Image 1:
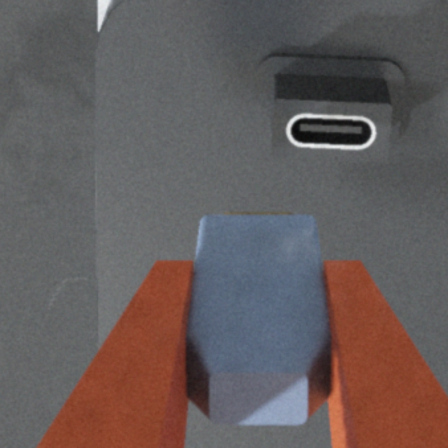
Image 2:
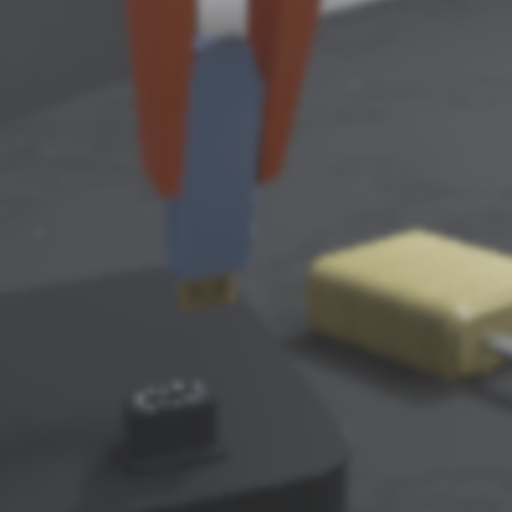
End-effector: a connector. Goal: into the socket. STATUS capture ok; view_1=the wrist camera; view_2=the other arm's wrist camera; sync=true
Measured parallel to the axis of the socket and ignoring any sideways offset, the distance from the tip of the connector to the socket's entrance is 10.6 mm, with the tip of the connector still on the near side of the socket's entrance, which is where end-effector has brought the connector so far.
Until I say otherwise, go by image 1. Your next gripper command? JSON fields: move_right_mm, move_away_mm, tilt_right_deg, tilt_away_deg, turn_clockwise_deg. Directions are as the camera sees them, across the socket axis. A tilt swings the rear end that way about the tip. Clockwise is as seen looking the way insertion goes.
{"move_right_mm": 8.1, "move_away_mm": -5.3, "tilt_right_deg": -1, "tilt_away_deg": 8, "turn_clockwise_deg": 3}

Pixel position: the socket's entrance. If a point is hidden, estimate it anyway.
(331, 131)

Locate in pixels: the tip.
(258, 222)

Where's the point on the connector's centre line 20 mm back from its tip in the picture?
(258, 292)

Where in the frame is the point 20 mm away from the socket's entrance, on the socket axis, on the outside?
(340, 211)

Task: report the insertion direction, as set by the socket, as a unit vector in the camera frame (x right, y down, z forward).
[0.00, -0.47, 0.88]

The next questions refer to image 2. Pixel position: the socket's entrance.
(169, 395)

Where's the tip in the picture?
(204, 304)

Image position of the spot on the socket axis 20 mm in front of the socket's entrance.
(165, 271)

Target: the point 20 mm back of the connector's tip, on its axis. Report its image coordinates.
(210, 185)

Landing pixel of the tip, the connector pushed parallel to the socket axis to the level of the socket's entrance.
(205, 367)

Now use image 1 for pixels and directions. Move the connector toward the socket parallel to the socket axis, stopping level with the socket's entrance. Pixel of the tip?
(258, 180)

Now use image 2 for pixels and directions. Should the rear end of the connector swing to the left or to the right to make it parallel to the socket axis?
Left

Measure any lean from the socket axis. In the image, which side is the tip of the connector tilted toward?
Left
